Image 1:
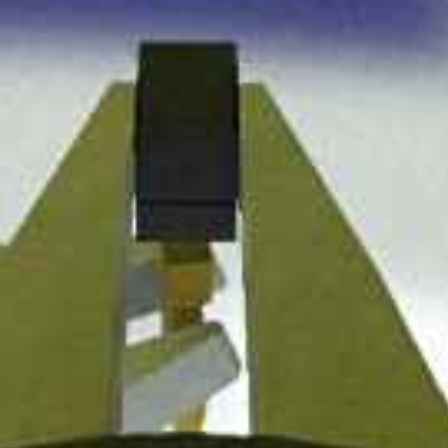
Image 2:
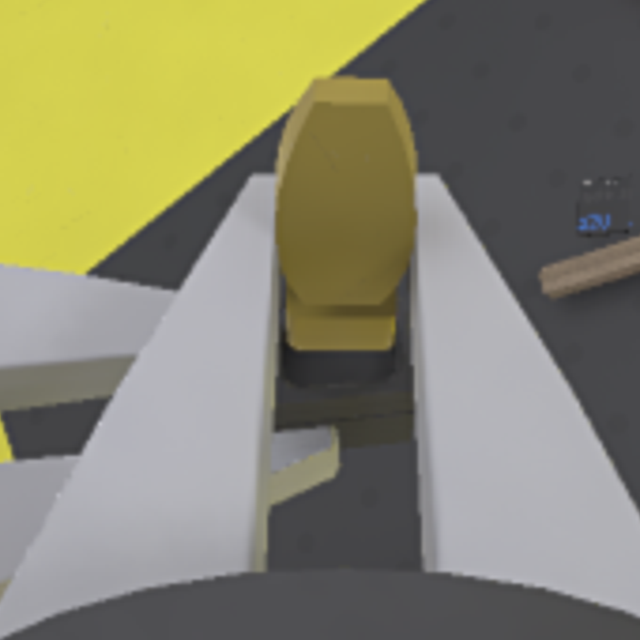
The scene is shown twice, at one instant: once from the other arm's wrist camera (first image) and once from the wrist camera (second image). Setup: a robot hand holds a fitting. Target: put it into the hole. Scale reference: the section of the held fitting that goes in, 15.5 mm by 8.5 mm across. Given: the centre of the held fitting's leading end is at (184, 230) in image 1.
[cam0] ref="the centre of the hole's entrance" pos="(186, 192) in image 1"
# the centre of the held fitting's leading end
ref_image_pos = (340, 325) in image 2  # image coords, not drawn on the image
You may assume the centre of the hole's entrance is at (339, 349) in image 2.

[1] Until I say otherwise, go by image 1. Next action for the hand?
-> Roll the fitting 7° anticlockwise, as seen from its rear end. Then guide it straight in.
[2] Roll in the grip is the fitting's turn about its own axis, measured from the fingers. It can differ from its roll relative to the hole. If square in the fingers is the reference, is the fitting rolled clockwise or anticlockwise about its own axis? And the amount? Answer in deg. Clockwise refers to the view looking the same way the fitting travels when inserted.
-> 0°
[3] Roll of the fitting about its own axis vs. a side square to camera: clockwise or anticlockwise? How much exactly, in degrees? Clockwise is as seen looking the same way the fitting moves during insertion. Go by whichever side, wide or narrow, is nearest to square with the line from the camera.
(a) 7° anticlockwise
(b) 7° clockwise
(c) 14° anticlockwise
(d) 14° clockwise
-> b
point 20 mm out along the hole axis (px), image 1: (186, 271)
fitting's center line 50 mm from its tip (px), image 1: (184, 399)
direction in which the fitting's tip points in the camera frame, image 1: [0.02, -0.75, -0.66]
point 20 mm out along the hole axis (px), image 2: (341, 289)
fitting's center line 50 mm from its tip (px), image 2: (348, 134)
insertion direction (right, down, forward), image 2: [-0.03, 0.50, 0.87]
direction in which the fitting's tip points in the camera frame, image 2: [-0.03, 0.50, 0.87]
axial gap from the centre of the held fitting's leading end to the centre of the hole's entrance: 9 mm
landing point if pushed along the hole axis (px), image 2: (339, 351)
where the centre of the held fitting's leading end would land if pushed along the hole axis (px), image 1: (184, 192)
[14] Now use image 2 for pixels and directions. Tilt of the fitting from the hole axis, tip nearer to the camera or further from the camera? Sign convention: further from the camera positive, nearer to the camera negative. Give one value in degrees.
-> 0
